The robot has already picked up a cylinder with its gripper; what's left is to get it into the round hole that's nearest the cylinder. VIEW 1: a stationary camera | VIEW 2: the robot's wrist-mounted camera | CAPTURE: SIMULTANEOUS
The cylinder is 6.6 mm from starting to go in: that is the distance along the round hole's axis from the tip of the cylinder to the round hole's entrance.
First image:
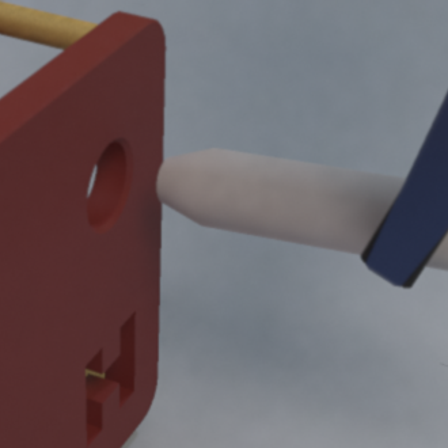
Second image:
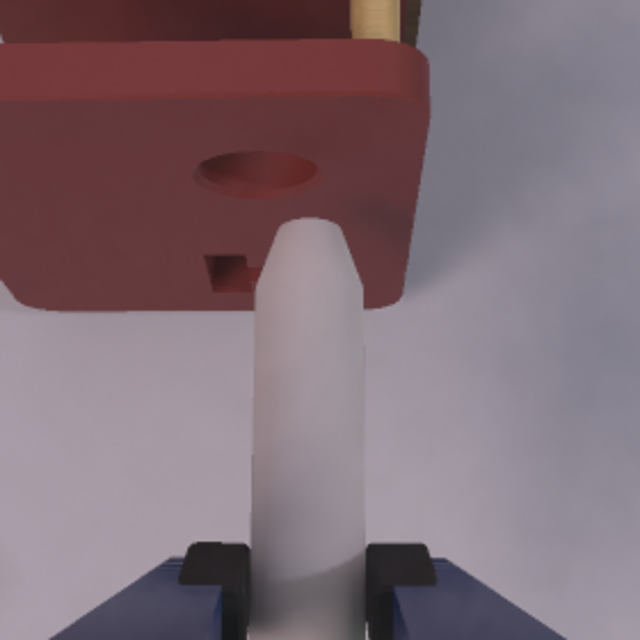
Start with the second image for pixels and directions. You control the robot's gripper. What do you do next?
Swing the cylinder's back end 6.0° farther from the camera, pivoting on its tip. Move the cylinder 5.8 mm left. Then slide it straight in.
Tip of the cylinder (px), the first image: (167, 180)
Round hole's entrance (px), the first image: (110, 186)
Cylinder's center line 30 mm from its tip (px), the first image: (353, 211)
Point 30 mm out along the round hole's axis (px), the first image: (295, 237)
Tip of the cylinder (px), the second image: (309, 232)
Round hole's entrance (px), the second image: (258, 176)
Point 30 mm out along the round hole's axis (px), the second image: (255, 439)
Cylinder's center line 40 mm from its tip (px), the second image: (307, 590)
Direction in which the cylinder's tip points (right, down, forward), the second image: [0.02, -0.94, 0.35]
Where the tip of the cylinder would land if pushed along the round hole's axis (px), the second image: (309, 176)
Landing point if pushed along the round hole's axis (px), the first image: (128, 169)

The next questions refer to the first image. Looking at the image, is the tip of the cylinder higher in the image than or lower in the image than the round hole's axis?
Higher

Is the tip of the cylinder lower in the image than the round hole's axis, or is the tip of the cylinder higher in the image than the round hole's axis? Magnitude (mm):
Higher, 3.1 mm

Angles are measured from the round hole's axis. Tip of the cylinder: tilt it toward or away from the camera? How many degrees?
Toward, 3.4°

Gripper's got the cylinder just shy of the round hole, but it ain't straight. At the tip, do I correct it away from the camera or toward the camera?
Toward
